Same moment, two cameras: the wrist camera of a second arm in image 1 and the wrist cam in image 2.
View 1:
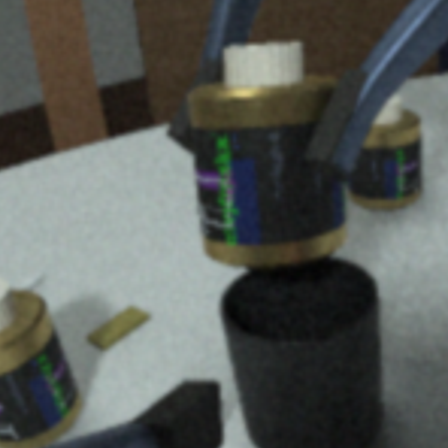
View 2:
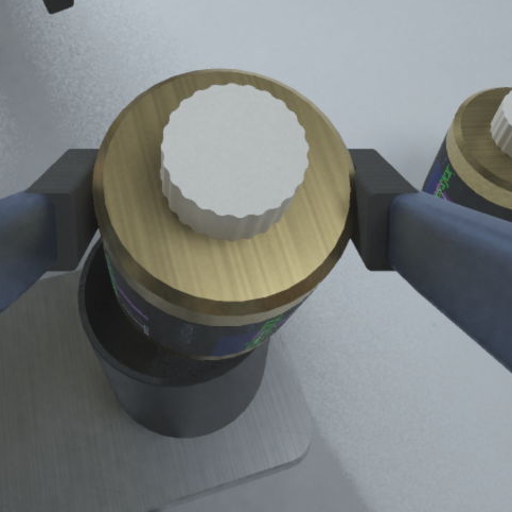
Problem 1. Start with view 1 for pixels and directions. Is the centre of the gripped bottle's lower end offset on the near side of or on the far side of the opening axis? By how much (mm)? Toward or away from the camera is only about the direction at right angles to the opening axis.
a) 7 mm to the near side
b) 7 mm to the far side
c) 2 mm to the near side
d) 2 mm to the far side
b
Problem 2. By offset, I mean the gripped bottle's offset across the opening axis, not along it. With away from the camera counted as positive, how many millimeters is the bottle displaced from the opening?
7 mm
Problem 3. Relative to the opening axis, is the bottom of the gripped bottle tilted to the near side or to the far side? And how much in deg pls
11° to the near side
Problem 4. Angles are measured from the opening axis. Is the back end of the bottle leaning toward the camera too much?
No
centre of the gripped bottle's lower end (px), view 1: (275, 246)
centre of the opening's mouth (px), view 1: (298, 294)
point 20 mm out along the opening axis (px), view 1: (292, 243)
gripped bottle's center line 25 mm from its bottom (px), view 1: (270, 173)
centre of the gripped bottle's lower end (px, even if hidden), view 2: (207, 261)
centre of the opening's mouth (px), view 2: (177, 283)
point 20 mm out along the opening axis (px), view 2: (173, 250)
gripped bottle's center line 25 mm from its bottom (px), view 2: (214, 229)
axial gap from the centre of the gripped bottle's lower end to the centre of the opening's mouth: 16 mm
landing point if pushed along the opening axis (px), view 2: (208, 287)
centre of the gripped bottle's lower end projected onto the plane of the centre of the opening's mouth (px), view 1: (281, 286)
